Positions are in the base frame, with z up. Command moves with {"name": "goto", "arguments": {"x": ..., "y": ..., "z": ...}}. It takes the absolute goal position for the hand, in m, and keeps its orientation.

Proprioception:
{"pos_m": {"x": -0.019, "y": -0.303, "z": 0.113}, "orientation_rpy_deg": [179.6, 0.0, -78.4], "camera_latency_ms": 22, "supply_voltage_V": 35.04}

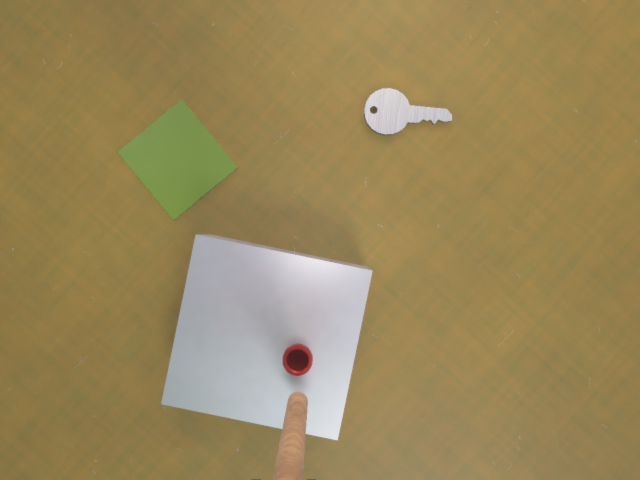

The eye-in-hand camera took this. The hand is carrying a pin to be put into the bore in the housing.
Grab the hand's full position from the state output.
{"x": -0.019, "y": -0.303, "z": 0.113}
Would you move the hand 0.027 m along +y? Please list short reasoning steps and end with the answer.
Now at {"x": -0.019, "y": -0.303, "z": 0.113}
Move by {"x": 0.000, "y": 0.027, "z": 0.000}
x: -0.019 + 0.000 = -0.019
y: -0.303 + 0.027 = -0.276
z: 0.113 + 0.000 = 0.113
So: {"name": "goto", "arguments": {"x": -0.019, "y": -0.276, "z": 0.113}}
